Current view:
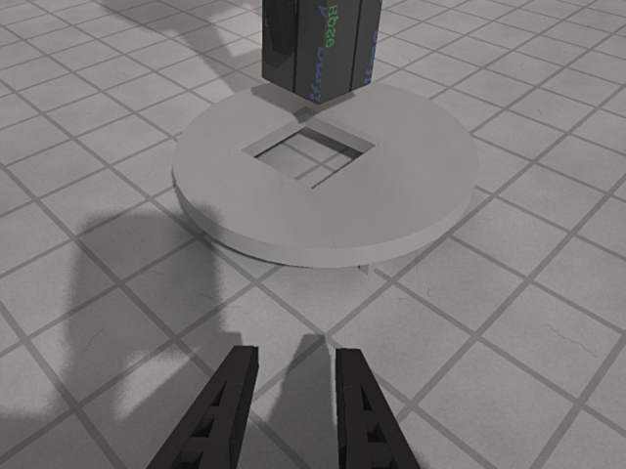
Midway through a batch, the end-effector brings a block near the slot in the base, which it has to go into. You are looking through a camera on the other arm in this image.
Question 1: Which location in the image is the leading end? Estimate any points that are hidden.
[316, 82]
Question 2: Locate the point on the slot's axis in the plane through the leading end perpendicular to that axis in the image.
[307, 112]
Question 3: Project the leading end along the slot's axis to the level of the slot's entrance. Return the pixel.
[316, 112]
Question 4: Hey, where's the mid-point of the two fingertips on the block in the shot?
[322, 34]
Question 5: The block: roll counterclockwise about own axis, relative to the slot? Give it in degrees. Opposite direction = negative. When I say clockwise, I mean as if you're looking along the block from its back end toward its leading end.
-2
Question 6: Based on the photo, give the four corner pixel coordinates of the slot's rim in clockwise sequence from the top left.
[239, 146], [305, 109], [376, 140], [312, 184]
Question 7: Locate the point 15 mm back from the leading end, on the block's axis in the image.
[319, 40]
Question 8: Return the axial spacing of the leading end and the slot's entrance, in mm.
12.2
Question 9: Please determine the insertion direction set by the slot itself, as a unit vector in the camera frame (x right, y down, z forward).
[0.01, 0.74, 0.67]
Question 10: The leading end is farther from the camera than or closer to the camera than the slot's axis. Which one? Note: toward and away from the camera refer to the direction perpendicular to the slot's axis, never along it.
Farther
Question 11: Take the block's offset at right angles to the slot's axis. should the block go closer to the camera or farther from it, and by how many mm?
closer to the camera, 21.0 mm
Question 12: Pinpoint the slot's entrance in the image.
[308, 143]
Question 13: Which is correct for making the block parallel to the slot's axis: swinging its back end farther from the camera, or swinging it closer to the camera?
Closer
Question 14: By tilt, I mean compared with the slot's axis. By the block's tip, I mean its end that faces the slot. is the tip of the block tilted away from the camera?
no
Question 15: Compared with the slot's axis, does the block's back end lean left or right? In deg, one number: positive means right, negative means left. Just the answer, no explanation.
4
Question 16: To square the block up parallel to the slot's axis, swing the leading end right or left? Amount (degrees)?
4° right
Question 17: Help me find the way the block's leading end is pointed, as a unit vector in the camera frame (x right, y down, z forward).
[-0.07, 0.77, 0.63]
